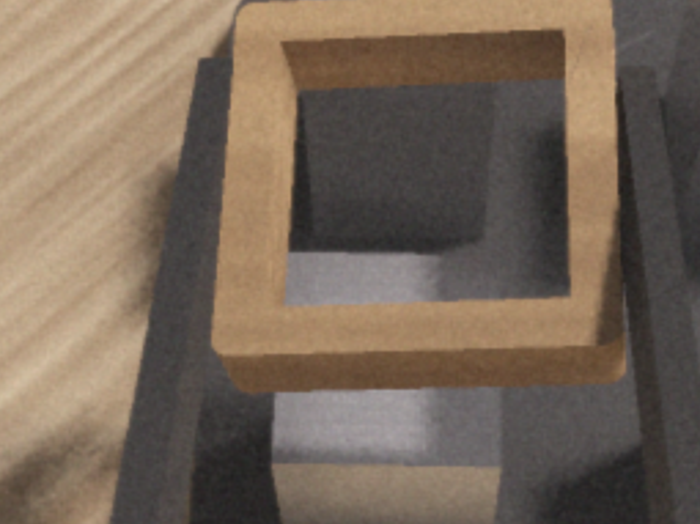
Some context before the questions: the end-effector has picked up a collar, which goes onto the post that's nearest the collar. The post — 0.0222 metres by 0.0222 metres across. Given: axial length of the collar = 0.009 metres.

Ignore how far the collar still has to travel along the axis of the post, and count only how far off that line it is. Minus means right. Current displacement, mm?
-4 mm
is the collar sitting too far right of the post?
yes
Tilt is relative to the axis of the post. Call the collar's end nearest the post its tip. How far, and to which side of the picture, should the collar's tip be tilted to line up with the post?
7.2° to the left
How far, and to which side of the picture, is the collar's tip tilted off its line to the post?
7.2° to the right
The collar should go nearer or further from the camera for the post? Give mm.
Nearer, 7 mm.
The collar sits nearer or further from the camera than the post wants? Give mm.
Further, 7 mm.
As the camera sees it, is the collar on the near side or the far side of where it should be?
the far side
